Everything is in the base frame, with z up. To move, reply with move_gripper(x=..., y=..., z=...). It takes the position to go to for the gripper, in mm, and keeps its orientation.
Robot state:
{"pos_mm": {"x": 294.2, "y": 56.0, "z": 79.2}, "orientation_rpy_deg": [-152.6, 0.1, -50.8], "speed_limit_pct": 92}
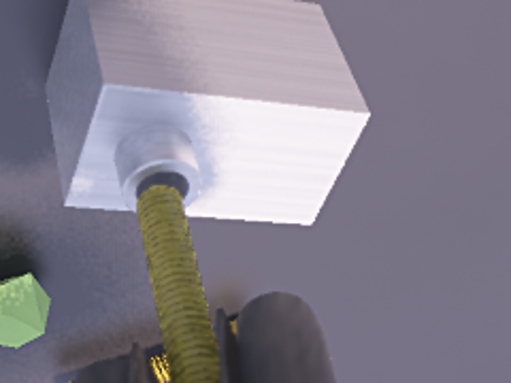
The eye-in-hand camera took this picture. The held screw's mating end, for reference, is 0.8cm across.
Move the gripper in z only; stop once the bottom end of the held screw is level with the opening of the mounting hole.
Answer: move_gripper(x=294.2, y=56.0, z=77.6)
